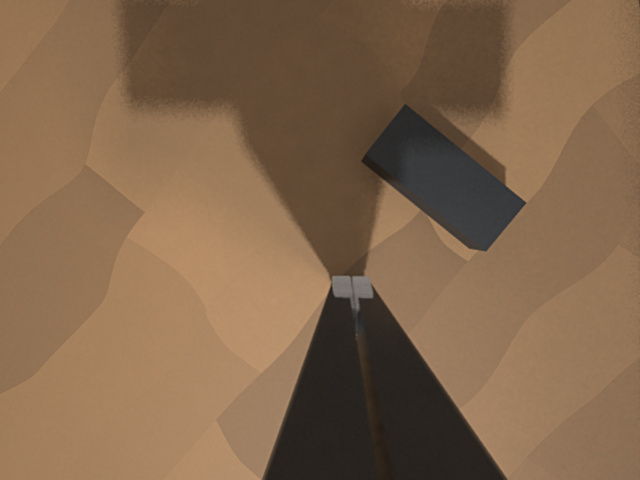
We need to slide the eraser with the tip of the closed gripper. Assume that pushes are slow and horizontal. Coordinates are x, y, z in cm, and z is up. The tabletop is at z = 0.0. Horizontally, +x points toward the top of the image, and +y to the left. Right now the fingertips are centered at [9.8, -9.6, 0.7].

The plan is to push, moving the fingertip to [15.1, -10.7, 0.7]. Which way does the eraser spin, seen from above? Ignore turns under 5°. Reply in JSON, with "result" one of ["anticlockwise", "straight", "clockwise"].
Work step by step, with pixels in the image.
The push goes from [350, 287] to [384, 132].
In the image, it goes mostly up.
The center of mass is at [439, 181].
The push's line passes left of the center of mass.
Pushing up, left of the center of mass, turns it clockwise.
Answer: {"result": "clockwise"}
